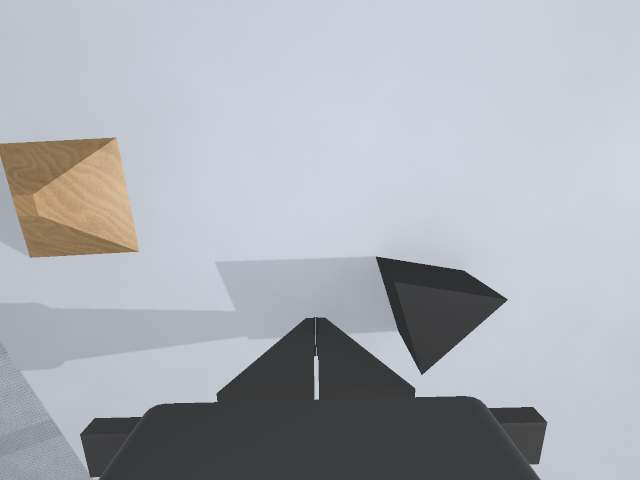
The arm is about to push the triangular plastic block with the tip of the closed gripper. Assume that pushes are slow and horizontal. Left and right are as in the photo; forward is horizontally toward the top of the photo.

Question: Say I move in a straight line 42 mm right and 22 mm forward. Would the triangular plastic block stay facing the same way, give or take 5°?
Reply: No.

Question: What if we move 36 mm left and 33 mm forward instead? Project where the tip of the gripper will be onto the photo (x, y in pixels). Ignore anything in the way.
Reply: (232, 259)
